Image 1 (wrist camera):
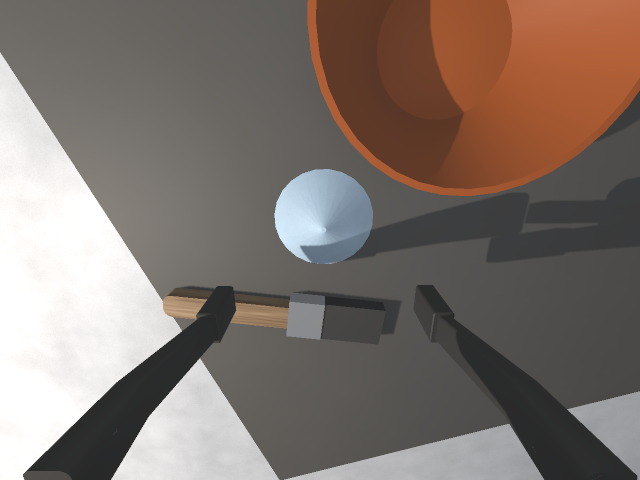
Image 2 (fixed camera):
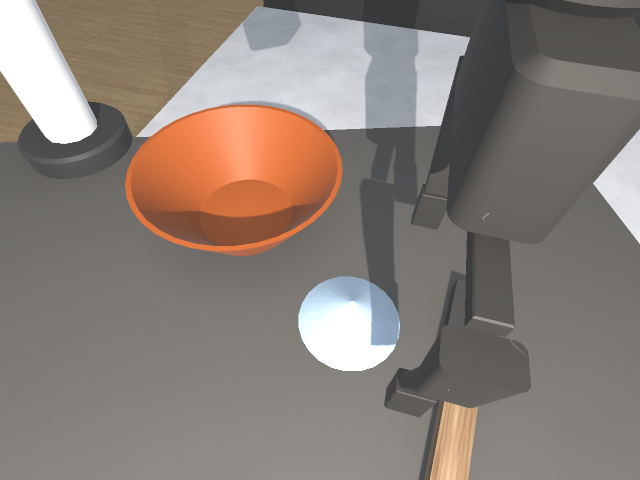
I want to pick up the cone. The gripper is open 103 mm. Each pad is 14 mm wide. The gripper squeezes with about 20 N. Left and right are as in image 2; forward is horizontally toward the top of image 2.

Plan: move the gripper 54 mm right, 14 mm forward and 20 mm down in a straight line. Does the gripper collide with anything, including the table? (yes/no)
no
